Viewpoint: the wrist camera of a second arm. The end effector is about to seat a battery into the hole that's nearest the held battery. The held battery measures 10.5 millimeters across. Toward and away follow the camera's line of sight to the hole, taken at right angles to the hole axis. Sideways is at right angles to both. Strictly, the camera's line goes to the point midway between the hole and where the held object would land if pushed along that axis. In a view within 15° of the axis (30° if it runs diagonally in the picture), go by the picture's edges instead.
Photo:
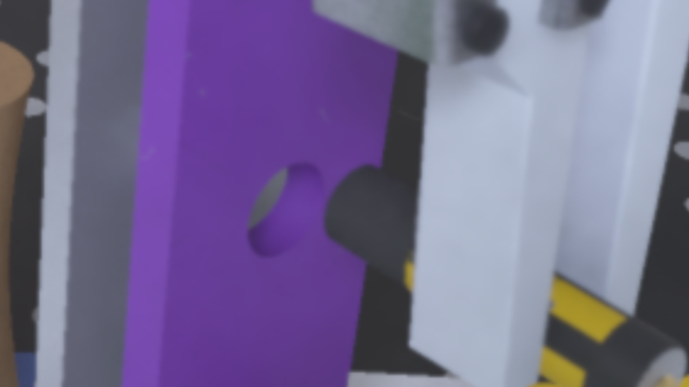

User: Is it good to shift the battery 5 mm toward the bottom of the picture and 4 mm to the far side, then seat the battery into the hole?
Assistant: Yes. It's already straight, so go ahead.
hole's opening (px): [286, 210]
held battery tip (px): [352, 201]
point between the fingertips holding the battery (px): [521, 335]
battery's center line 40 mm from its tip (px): [626, 369]
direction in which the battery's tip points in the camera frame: [-0.66, -0.39, 0.64]
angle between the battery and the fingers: 93 deg
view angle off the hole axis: 55 deg
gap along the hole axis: 11 mm
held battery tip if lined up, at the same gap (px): [346, 248]
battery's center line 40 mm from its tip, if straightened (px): [626, 369]
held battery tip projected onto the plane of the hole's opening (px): [291, 164]
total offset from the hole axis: 7 mm
